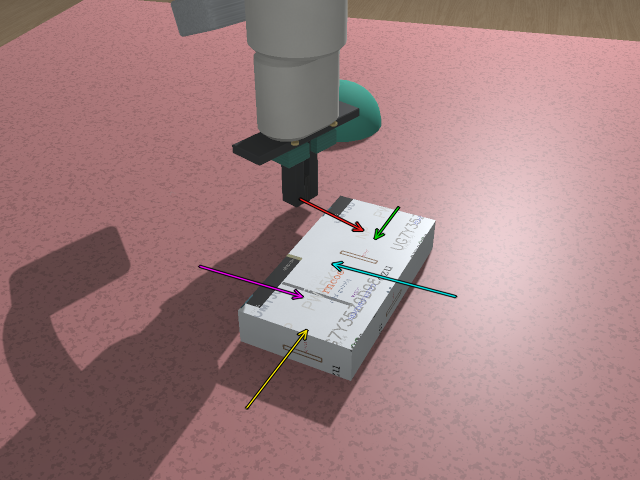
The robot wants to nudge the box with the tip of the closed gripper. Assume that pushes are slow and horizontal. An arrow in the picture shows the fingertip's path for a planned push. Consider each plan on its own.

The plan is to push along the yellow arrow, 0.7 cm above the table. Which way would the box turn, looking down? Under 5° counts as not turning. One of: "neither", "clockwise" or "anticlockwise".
neither

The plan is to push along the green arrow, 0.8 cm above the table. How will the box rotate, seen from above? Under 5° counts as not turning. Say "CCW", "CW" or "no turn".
no turn
